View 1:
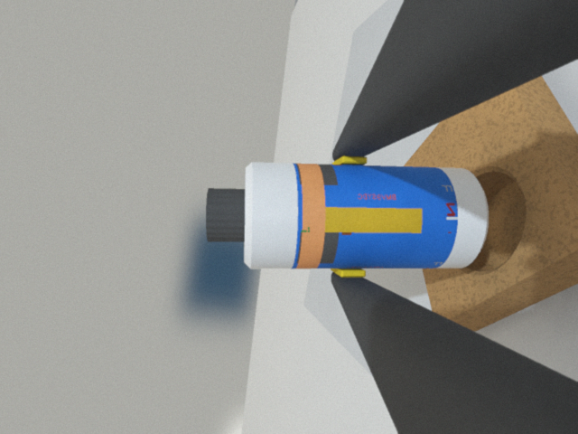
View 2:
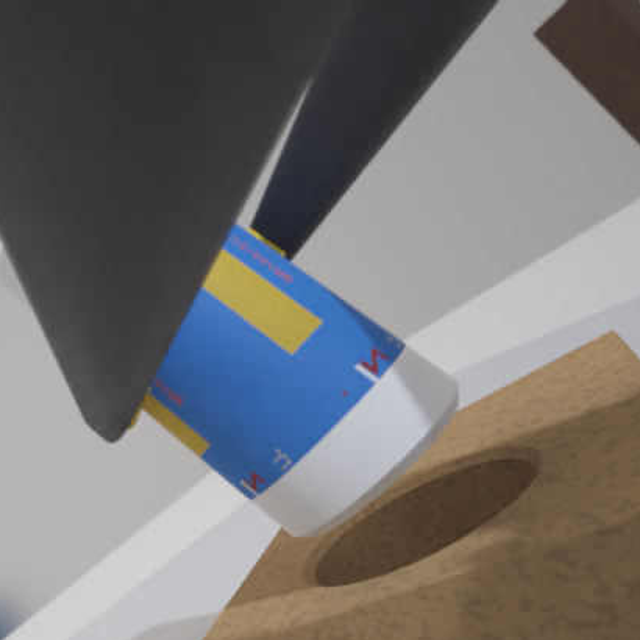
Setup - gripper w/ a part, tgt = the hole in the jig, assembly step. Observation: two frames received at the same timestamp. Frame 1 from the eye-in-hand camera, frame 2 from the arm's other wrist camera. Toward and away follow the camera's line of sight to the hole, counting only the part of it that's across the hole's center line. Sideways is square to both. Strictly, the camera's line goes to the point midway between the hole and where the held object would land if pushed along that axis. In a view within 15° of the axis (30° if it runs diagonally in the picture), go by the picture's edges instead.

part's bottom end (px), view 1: (461, 218)
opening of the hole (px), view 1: (479, 220)
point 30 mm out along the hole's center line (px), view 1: (408, 206)
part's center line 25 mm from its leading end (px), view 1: (393, 217)
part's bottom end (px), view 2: (376, 469)
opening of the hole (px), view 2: (407, 516)
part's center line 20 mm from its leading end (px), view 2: (281, 395)
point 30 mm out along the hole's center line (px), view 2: (295, 381)
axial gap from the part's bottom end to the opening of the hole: 10 mm
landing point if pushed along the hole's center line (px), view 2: (416, 517)
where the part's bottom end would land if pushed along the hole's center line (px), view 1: (484, 222)

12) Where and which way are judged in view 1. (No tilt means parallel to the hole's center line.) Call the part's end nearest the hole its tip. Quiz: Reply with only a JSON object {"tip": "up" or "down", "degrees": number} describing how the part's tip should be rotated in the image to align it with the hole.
{"tip": "down", "degrees": 9.6}

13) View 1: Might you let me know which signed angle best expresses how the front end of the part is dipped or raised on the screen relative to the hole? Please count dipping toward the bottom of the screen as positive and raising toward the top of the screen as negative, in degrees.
-9.6°

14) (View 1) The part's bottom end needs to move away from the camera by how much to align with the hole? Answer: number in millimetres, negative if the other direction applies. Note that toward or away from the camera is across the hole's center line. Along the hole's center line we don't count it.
3

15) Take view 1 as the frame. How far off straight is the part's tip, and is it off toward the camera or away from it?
7.7°, toward the camera

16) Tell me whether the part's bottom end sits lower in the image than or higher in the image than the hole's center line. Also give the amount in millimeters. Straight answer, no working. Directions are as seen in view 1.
0 mm

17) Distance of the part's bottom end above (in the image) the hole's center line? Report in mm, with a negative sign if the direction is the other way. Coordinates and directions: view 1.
0

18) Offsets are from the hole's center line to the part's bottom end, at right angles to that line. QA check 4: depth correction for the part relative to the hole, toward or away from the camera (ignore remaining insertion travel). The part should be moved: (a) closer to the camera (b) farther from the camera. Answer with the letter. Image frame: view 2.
b

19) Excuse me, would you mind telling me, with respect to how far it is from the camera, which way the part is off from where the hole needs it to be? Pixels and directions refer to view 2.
Too near the camera
